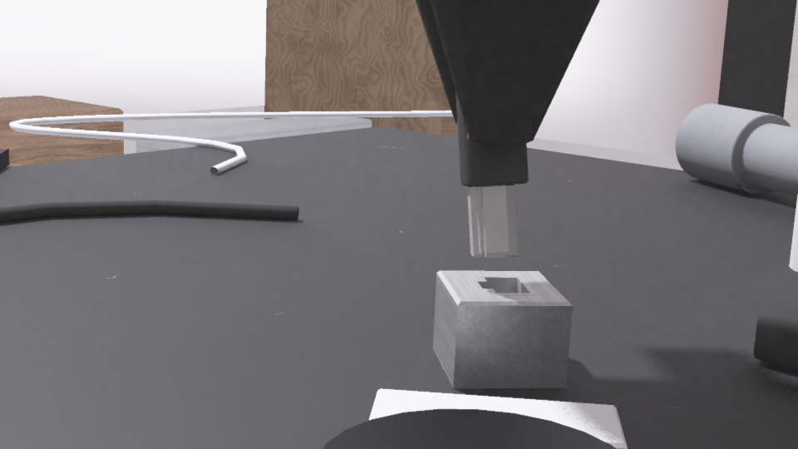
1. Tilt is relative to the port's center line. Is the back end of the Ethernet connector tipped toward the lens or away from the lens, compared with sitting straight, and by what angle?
Away from the lens, 8°

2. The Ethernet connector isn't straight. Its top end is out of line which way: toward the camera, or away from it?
away

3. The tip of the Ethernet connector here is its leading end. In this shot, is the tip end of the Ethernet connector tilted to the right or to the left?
It's tilted to the right.

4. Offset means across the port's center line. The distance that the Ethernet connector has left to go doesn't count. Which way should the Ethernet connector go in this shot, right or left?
It should go right.
